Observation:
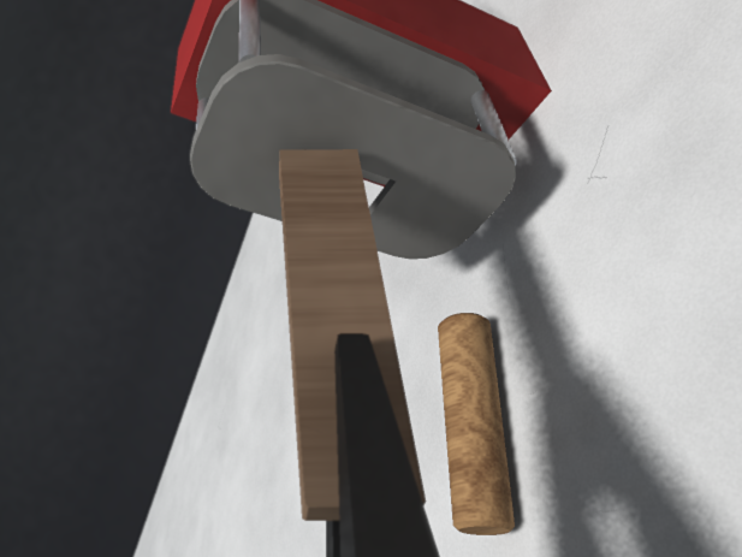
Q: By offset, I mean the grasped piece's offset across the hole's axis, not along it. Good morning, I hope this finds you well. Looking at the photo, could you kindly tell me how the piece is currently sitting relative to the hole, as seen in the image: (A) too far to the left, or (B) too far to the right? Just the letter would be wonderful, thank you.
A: A

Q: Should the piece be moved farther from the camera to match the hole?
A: Yes

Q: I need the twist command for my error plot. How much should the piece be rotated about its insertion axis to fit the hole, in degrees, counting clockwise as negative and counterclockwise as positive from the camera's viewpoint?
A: -22°

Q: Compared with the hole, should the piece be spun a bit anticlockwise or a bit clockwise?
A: clockwise
